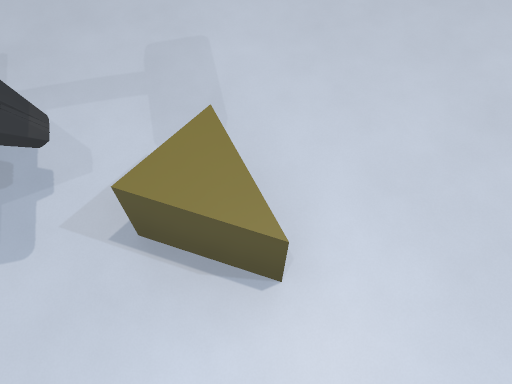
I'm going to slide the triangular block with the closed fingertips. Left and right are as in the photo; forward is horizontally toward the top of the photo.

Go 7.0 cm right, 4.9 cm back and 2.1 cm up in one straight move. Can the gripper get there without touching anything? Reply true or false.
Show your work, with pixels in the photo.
Path of the gripper's tip: (45, 132) to (207, 219)
Height above the table: 4.0 cm to 6.1 cm
Nothing is in the way.
Answer: true
